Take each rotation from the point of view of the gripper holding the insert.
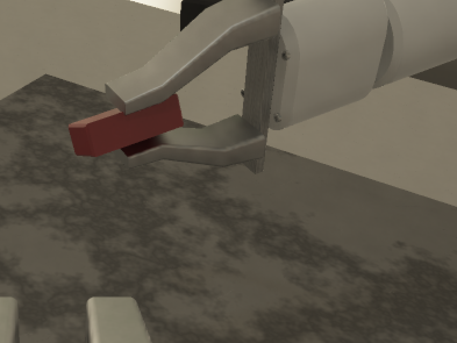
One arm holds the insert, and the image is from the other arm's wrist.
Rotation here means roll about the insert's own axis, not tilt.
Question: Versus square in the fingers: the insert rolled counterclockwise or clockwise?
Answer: clockwise
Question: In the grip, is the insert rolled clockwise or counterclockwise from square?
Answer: clockwise
